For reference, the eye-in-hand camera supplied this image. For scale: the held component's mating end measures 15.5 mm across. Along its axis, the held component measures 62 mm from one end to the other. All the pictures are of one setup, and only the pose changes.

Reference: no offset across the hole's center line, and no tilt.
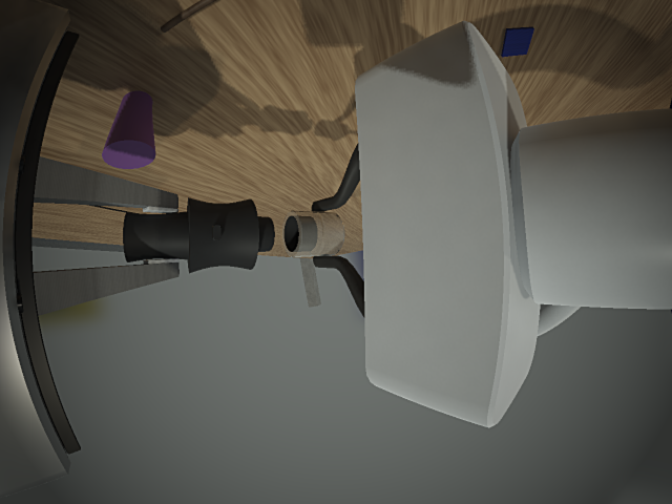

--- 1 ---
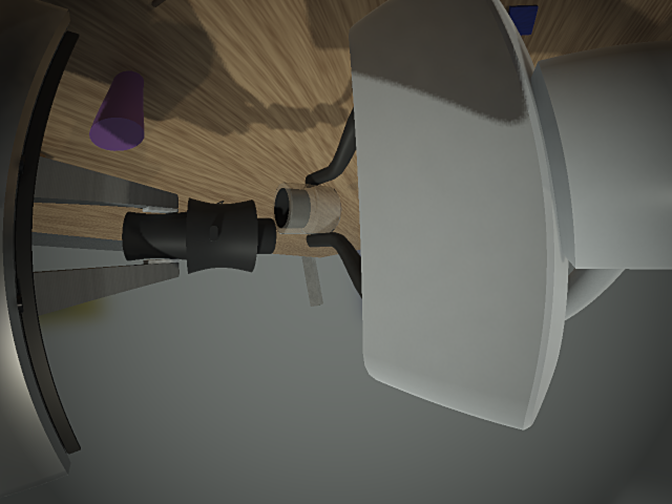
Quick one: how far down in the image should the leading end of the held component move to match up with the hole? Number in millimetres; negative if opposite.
-11.9
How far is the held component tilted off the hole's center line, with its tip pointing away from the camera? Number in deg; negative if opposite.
-5
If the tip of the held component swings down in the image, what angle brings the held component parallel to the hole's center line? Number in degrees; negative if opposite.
-1
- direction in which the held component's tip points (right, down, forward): [0.88, -0.01, 0.48]

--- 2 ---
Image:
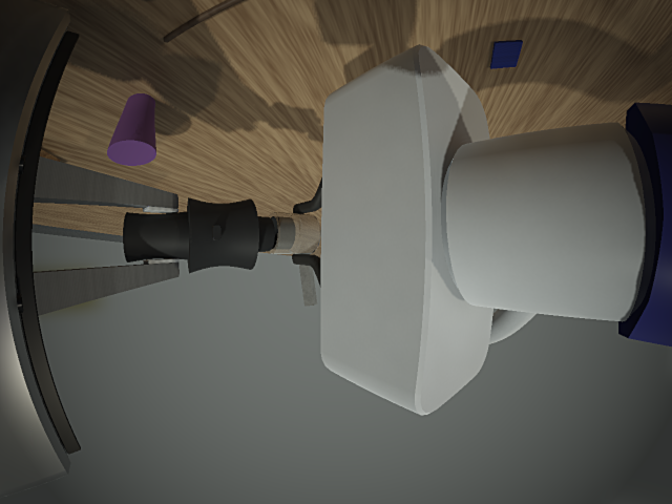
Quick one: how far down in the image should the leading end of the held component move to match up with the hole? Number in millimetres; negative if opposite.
-0.7
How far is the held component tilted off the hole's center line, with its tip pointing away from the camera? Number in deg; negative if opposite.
0
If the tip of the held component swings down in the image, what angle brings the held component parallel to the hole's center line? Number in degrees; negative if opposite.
+2
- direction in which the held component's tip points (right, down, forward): [0.83, -0.04, 0.56]

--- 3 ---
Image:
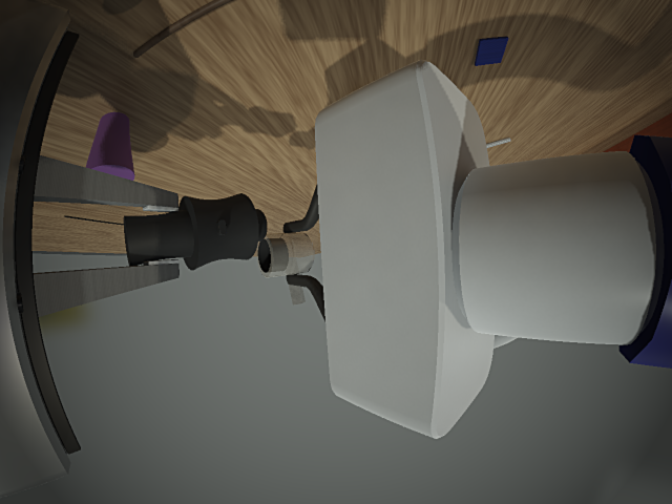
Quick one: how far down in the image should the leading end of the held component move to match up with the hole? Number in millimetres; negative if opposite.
+15.0
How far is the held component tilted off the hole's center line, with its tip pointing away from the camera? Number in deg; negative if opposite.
+10
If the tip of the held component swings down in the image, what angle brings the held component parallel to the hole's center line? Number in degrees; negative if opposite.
+4
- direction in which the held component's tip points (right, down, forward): [0.67, -0.15, 0.73]

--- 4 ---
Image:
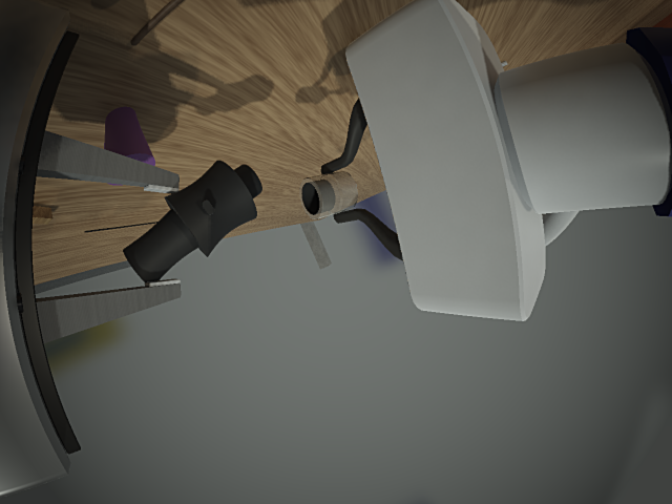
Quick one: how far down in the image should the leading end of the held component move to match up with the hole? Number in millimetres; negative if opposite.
+15.7
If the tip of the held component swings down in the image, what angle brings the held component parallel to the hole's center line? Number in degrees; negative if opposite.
+20
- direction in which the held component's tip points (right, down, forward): [0.66, -0.63, 0.42]

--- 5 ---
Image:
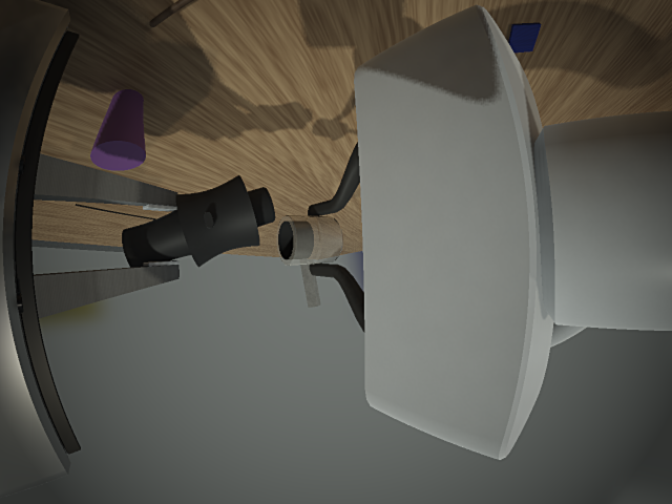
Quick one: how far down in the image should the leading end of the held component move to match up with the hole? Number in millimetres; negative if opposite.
+15.3
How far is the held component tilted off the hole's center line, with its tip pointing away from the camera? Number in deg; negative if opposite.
-9
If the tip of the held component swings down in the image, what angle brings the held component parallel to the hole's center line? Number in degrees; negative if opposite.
+18
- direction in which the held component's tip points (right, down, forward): [0.87, -0.33, 0.37]

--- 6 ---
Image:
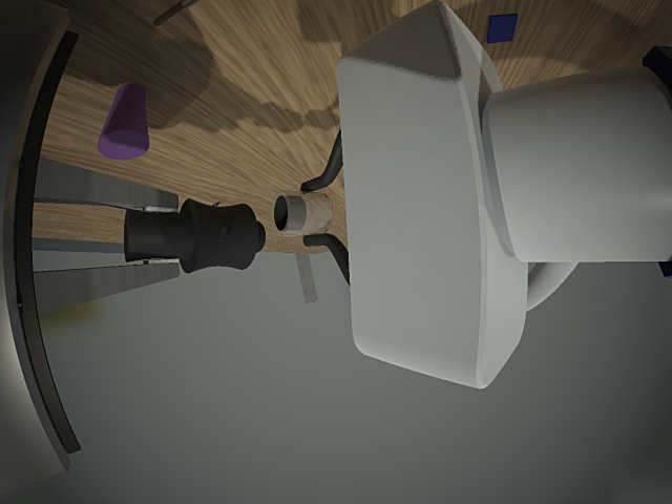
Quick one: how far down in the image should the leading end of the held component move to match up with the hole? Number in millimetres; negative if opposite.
-11.0
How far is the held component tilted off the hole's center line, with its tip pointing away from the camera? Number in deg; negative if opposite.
+16
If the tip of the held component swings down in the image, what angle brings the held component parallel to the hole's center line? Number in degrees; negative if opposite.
-3
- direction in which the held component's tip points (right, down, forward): [0.64, -0.02, 0.77]

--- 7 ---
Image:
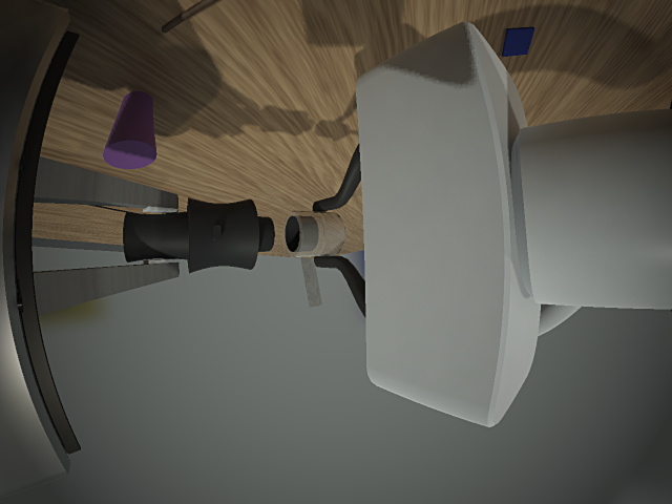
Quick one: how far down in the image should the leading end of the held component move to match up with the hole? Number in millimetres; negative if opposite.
0.0
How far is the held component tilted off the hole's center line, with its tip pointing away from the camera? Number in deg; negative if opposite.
0
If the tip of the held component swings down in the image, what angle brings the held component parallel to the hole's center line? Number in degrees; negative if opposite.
0
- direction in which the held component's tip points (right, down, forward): [0.83, -0.04, 0.56]
